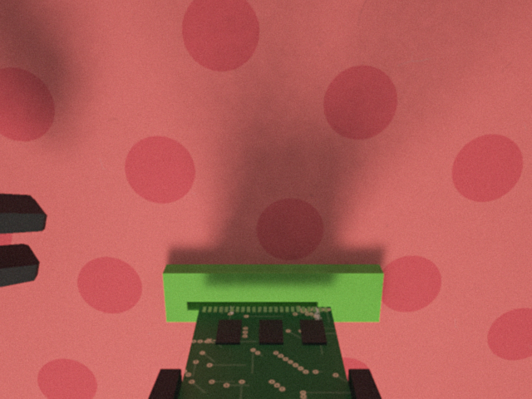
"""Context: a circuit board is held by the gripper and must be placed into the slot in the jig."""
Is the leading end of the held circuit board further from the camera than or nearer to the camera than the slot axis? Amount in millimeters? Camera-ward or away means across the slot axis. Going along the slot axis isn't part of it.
nearer, 3.1 mm
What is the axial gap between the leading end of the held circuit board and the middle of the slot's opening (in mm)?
6.1 mm
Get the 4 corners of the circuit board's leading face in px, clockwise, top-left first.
(201,306), (329,306), (329,310), (201,309)
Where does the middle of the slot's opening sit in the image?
(252,305)
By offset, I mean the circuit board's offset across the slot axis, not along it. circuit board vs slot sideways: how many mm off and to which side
4.8 mm, right
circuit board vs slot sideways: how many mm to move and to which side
4.8 mm, left
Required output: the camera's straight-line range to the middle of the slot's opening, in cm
18.7 cm
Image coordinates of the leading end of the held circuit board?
(265,308)
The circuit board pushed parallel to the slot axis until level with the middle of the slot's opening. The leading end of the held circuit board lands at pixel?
(265,299)
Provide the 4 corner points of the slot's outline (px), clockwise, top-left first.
(186,301), (317,301), (317,309), (187,309)
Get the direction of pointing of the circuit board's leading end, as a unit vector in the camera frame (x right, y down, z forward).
[0.00, -0.34, 0.94]
